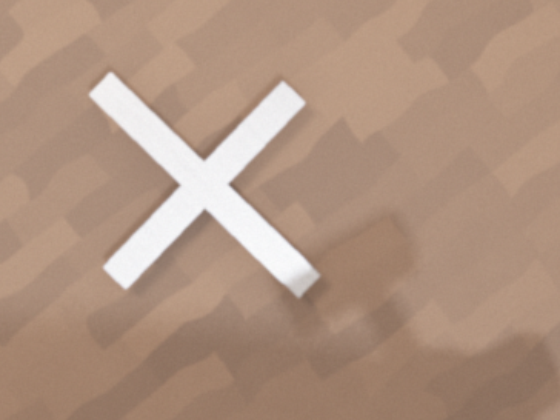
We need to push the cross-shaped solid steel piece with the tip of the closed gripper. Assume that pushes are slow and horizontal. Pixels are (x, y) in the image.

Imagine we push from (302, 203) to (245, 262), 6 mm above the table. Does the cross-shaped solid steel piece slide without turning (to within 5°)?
No
